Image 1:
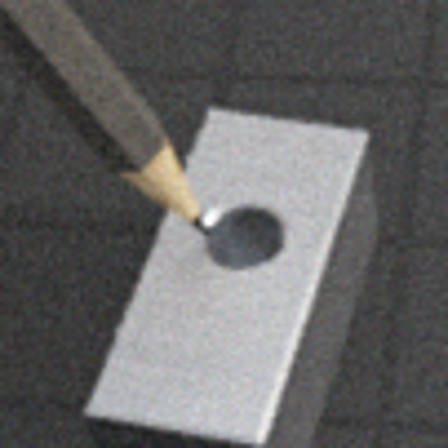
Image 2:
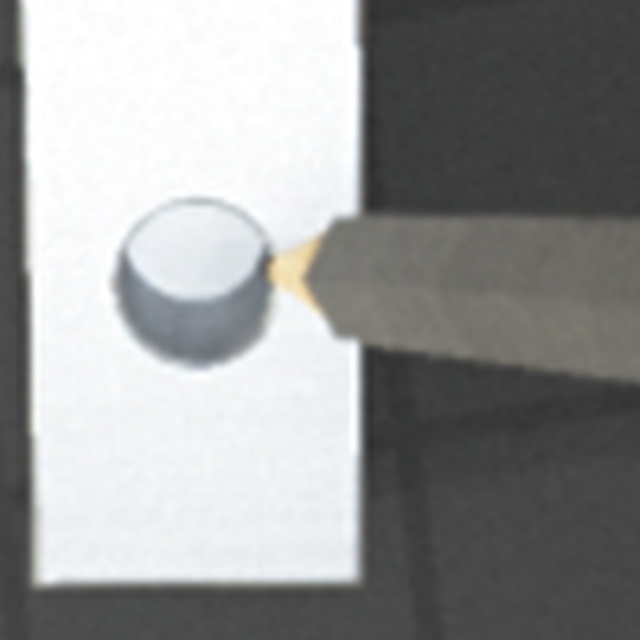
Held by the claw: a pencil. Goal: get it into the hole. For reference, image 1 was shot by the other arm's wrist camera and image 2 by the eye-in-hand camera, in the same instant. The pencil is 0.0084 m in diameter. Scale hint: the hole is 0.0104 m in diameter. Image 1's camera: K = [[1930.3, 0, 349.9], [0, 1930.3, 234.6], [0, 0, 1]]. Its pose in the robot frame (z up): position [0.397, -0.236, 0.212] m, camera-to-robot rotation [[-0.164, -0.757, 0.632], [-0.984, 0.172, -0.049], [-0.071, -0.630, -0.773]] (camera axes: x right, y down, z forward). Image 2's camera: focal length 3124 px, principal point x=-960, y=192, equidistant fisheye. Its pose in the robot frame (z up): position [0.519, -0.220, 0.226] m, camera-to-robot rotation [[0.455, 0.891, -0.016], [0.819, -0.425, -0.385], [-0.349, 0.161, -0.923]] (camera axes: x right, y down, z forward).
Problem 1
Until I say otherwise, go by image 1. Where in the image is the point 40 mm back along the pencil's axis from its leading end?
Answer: x=51, y=44

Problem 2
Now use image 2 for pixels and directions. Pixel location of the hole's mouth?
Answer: x=196, y=283

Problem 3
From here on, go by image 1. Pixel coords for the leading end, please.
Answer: x=207, y=233

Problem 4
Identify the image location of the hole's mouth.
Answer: x=243, y=234

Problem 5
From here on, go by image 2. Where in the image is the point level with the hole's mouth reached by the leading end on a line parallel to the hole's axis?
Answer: x=266, y=268

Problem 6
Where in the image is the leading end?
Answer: x=266, y=269

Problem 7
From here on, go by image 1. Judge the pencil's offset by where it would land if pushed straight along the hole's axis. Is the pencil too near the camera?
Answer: No

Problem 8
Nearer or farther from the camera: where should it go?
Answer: nearer

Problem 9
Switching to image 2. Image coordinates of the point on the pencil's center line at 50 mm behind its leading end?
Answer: x=567, y=291

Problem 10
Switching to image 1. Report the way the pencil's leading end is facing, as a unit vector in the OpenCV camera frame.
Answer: [0.38, 0.53, 0.76]

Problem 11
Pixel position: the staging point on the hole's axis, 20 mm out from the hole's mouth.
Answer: x=224, y=129

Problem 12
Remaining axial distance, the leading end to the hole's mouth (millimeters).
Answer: 0.3 mm

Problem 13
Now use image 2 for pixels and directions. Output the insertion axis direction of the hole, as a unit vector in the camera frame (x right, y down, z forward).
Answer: [0.35, -0.16, 0.92]

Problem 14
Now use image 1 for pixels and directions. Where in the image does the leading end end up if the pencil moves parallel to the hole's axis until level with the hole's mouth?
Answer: x=207, y=234

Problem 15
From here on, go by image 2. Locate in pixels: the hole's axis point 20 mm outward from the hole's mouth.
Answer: x=199, y=348

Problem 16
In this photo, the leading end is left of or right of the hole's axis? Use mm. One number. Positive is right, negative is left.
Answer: 4.5

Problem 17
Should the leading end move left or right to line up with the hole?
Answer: left

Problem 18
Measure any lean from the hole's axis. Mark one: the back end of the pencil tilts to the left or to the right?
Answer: right

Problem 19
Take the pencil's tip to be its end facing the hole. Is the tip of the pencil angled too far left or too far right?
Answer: Too far left
